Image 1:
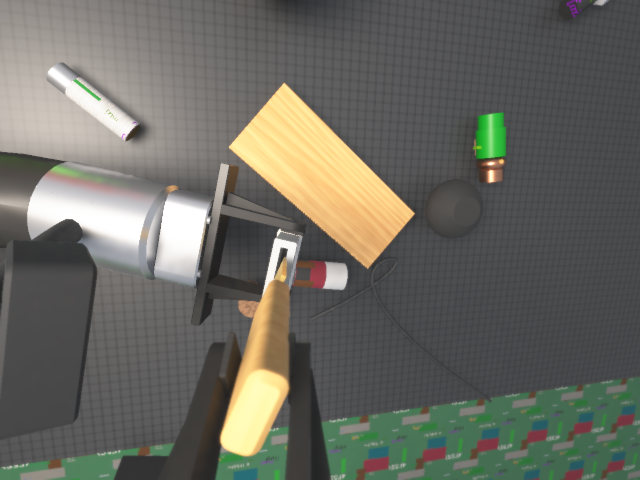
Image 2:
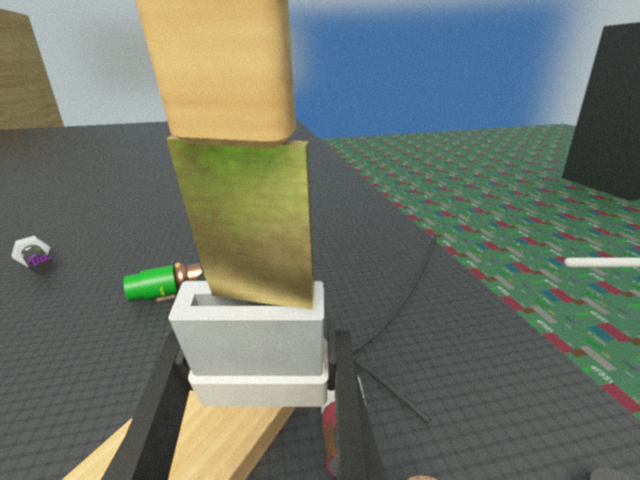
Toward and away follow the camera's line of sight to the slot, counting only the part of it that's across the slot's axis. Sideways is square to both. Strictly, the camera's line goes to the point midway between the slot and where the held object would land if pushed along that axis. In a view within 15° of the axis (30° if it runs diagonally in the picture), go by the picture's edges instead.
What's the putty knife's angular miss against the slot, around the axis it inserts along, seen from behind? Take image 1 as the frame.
11.6 degrees clockwise

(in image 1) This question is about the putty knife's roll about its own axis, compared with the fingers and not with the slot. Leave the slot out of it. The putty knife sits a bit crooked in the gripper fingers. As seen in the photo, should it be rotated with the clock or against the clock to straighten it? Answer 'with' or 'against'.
against

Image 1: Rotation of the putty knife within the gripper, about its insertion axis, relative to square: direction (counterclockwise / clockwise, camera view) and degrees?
clockwise, 24.7°

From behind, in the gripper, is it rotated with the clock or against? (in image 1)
with

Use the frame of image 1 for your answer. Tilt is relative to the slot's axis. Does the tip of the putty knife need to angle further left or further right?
Further right

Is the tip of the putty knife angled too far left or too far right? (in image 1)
Too far left

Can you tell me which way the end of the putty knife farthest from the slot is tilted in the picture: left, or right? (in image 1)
Right

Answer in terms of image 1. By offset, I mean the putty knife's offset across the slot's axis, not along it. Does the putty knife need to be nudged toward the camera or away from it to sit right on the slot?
Toward it

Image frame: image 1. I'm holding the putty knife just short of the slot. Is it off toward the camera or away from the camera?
It's off away from the camera.

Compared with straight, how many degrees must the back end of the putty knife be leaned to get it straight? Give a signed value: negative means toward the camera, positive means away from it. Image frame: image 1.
+2.3°

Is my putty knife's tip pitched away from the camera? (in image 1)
Yes.

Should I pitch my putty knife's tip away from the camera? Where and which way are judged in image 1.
No.
